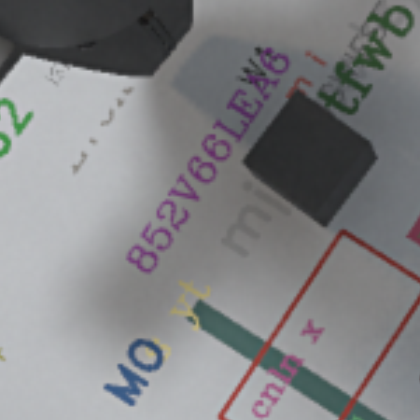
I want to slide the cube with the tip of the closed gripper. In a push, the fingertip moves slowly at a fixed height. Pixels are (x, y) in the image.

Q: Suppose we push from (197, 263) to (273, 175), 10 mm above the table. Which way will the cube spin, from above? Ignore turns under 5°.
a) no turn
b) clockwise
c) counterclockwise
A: b
